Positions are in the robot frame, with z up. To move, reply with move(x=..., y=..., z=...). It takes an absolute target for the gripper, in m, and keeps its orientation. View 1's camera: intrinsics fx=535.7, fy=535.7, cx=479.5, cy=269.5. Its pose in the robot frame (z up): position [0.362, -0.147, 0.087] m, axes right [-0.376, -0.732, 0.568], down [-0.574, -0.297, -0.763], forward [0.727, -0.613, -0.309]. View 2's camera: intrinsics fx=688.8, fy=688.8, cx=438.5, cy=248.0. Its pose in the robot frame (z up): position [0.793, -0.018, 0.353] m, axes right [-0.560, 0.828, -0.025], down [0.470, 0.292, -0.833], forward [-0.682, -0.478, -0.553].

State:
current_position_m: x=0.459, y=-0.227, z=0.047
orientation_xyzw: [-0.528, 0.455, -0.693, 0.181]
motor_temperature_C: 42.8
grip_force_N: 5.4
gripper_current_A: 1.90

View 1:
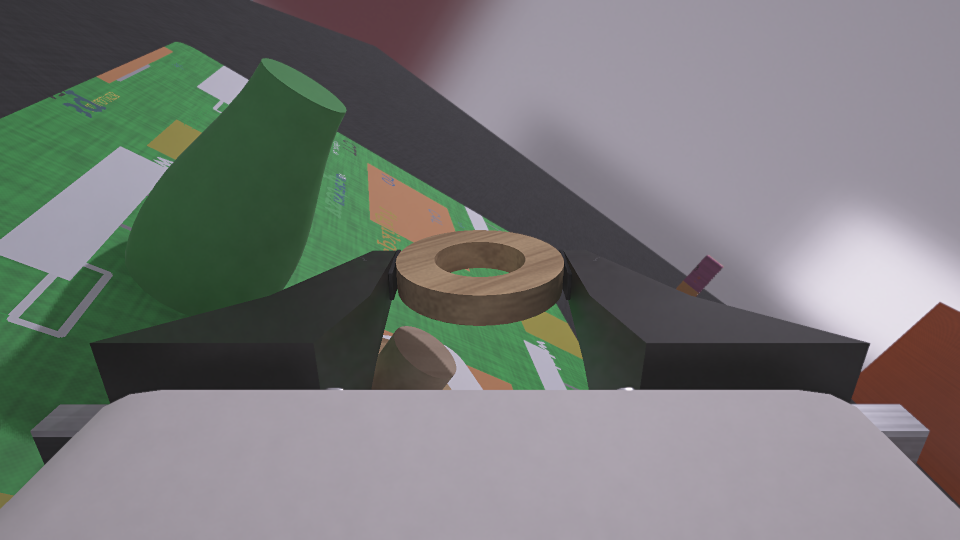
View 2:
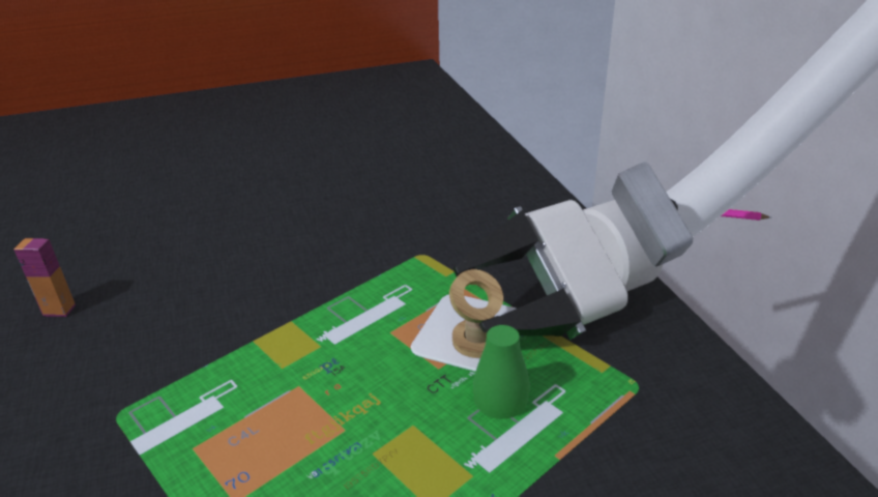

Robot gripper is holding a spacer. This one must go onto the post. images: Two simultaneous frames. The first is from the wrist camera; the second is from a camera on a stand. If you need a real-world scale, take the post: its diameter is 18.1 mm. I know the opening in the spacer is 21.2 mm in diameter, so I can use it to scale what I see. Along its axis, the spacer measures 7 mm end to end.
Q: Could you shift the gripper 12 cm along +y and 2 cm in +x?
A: move(x=0.479, y=-0.107, z=0.047)
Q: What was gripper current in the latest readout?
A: 1.90 A
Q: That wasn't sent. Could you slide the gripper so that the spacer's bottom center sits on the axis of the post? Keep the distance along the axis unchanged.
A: move(x=0.458, y=-0.225, z=0.047)
